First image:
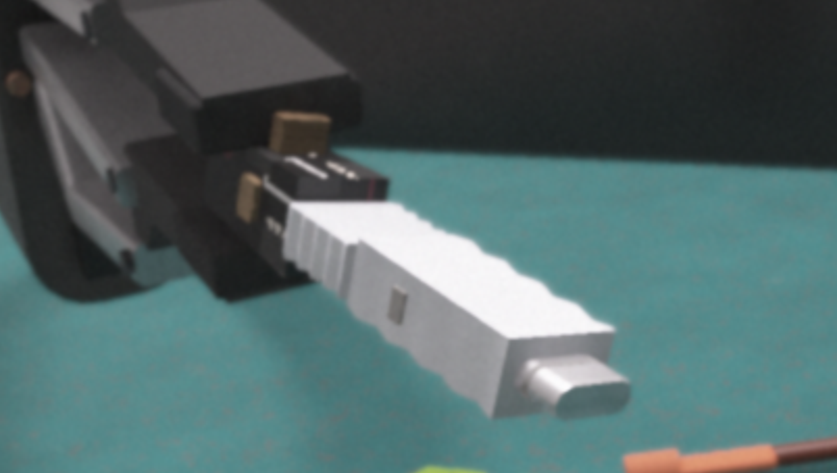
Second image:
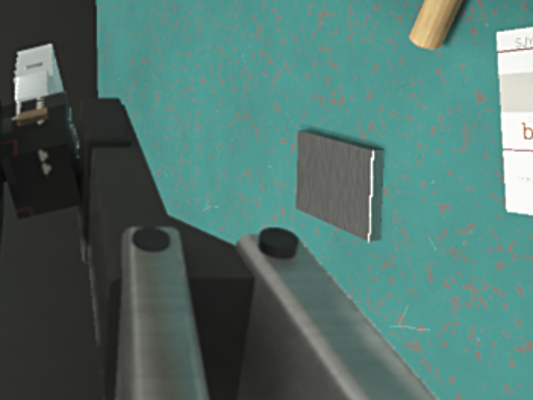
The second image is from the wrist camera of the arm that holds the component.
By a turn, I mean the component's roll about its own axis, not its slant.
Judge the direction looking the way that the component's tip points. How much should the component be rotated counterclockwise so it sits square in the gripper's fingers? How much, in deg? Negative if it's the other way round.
-15
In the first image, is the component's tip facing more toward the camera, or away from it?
Toward
